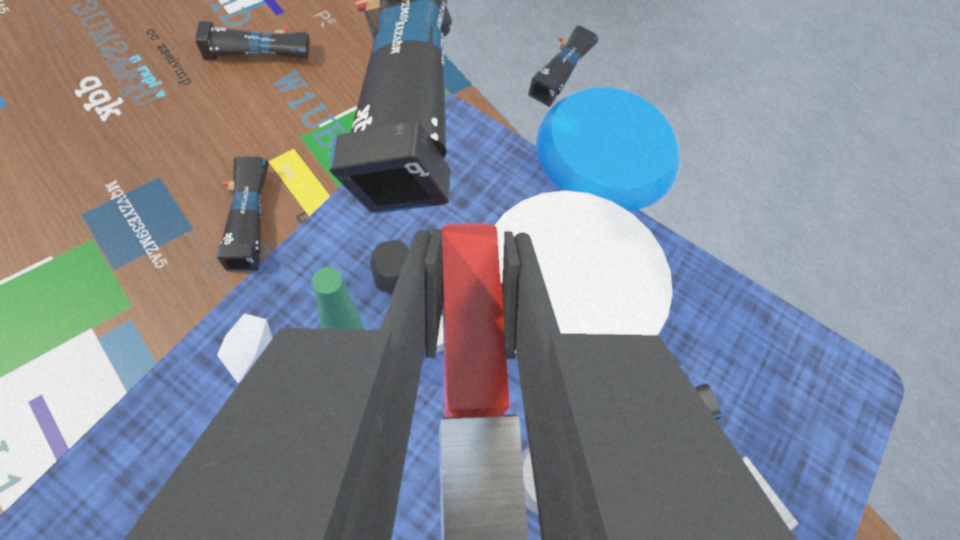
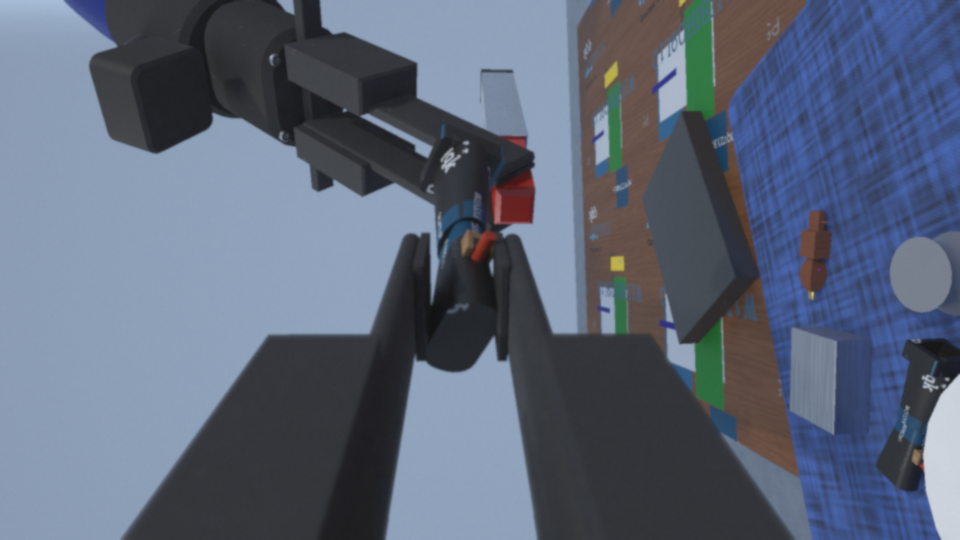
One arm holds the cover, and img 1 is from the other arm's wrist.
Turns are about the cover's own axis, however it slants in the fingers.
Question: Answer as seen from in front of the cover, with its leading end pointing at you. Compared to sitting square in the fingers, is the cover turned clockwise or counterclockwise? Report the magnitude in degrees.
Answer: 23° counterclockwise
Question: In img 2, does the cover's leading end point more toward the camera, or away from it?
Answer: Away
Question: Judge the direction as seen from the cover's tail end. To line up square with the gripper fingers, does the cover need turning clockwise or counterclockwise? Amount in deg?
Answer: 23° counterclockwise
